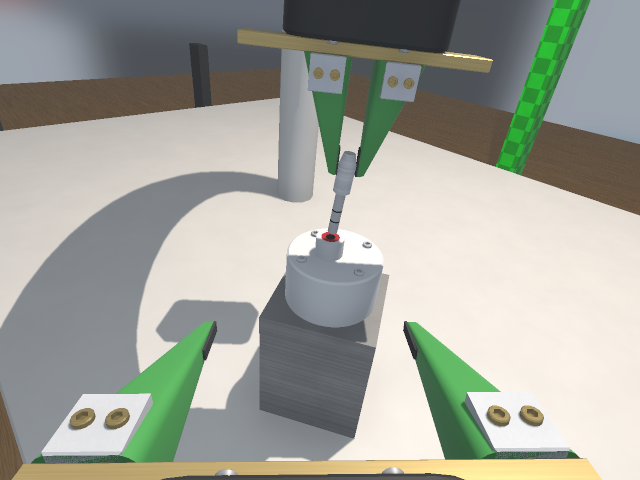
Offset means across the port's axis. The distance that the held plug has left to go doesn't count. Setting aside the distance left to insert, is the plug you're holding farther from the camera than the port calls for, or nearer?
Nearer
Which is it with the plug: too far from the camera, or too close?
Too close to the camera, 3.2 mm.
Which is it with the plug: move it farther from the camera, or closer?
Move it farther from the camera, 3.2 mm.
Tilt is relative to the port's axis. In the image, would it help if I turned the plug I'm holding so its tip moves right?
Yes
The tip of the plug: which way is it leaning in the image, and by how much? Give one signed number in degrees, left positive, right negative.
5°
